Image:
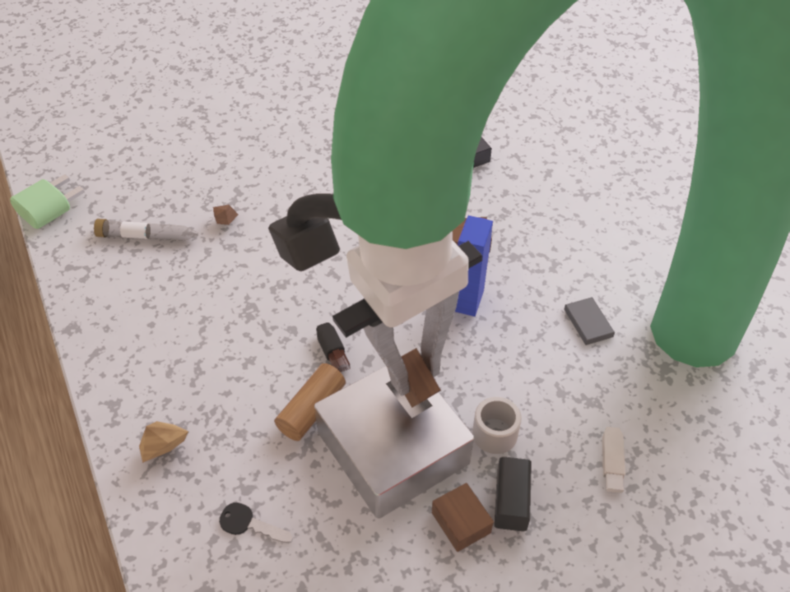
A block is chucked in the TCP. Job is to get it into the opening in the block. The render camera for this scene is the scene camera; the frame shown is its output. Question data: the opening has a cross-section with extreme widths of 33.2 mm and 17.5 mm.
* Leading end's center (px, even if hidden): (409, 381)
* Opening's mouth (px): (408, 394)
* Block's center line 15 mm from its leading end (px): (414, 377)
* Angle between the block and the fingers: 25°
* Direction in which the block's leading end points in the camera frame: [-0.18, 0.25, 0.95]
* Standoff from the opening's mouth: 1.46 cm
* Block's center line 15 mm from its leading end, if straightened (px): (410, 368)
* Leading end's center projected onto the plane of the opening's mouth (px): (409, 393)
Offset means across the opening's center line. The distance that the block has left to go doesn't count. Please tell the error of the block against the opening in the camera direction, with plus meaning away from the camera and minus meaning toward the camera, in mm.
+1.3 mm
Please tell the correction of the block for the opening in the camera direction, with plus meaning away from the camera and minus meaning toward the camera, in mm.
-1.3 mm
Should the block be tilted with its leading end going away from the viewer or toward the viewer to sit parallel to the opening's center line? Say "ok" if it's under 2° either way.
Toward
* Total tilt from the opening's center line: 27°
